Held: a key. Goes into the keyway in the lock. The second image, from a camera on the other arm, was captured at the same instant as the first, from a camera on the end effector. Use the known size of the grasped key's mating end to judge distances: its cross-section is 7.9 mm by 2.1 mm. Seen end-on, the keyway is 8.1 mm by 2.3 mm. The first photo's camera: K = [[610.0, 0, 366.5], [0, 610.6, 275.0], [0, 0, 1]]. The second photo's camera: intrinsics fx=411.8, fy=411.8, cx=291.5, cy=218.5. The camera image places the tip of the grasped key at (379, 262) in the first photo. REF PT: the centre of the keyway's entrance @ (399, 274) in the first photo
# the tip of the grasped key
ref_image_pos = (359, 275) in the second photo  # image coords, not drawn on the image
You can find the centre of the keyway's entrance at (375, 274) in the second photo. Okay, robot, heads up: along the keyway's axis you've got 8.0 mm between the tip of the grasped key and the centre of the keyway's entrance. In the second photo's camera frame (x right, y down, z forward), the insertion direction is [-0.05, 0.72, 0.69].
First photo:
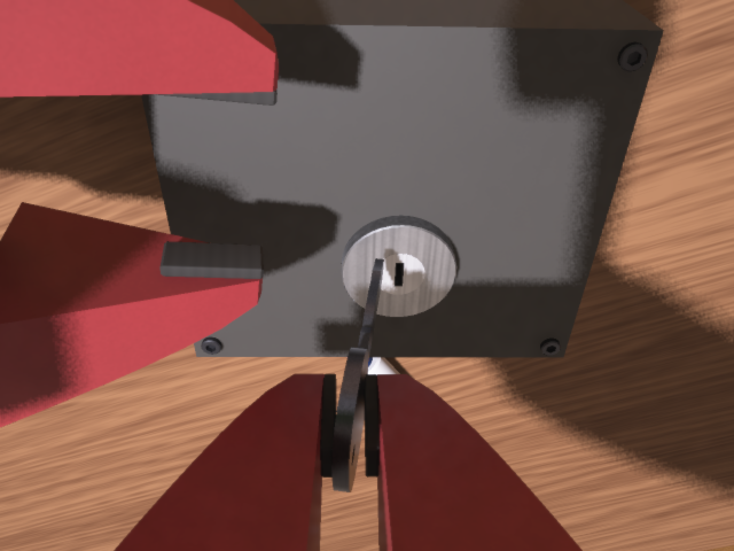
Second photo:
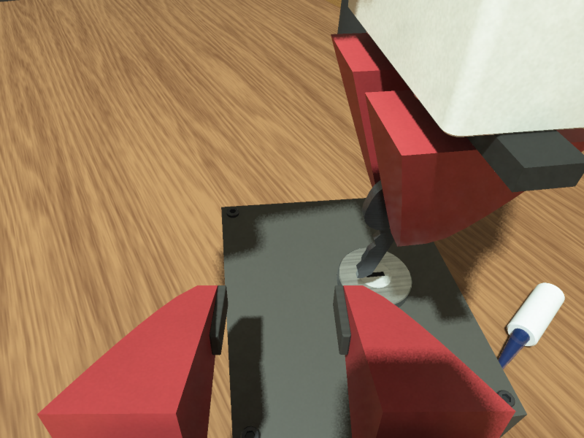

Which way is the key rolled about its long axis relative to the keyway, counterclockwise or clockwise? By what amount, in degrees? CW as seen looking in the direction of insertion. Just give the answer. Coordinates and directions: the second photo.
0 deg
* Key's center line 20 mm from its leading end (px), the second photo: (377, 247)
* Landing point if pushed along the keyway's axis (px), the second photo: (356, 287)
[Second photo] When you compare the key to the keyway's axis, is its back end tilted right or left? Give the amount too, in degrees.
Right, 10 deg
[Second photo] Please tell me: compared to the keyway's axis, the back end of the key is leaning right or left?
Right
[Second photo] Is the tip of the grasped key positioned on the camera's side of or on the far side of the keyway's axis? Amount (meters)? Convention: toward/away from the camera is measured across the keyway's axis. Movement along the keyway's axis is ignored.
Camera's side, 0.0099 m
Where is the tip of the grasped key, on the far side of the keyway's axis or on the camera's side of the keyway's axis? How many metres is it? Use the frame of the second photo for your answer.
Camera's side, 0.0099 m
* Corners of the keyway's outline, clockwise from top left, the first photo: (395, 262), (404, 262), (402, 286), (394, 286)
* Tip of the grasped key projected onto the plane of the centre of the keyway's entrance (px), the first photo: (378, 243)
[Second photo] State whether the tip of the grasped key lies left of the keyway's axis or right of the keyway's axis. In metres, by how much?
Left, 0.0059 m
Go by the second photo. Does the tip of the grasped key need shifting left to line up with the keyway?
No
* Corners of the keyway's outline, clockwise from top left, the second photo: (365, 273), (383, 271), (385, 275), (366, 277)
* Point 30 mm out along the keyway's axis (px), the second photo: (390, 224)
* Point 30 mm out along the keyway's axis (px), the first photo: (406, 354)
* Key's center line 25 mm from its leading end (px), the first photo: (365, 339)
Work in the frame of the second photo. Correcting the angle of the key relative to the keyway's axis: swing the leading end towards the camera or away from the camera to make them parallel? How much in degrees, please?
Towards, 4 deg
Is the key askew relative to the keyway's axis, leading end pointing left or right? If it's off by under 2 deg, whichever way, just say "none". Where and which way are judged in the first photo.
Right
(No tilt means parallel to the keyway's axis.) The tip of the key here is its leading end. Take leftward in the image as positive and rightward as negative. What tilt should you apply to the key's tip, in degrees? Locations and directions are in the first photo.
9°
